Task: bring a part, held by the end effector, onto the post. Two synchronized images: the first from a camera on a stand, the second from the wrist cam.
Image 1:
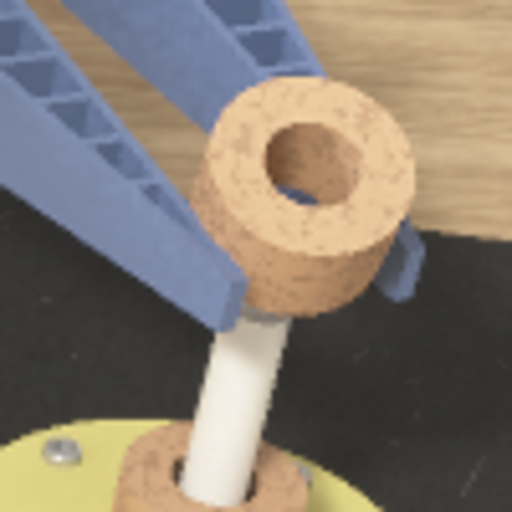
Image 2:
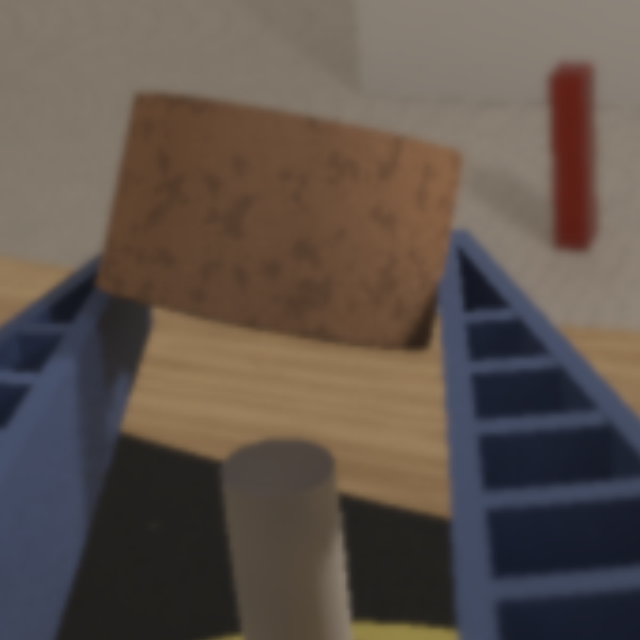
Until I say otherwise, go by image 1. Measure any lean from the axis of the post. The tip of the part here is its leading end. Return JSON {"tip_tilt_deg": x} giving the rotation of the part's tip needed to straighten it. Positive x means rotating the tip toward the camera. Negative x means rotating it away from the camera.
{"tip_tilt_deg": 27}
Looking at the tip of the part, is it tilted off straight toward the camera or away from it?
Away
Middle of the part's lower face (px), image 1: [285, 227]
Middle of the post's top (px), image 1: [258, 304]
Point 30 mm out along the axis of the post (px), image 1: [300, 138]
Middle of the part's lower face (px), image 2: [262, 320]
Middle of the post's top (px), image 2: [277, 466]
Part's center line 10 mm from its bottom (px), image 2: [282, 214]
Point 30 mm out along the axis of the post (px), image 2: [248, 176]
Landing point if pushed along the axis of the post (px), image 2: [276, 458]
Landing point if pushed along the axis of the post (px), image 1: [265, 310]
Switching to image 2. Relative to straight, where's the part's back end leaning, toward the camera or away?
It's leaning away from the camera.
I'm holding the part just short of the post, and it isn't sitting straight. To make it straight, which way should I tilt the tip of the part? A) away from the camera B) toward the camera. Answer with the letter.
A
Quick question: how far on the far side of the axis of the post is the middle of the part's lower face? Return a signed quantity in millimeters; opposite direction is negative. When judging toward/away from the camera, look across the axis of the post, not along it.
1.6
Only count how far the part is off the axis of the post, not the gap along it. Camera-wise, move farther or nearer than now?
Nearer
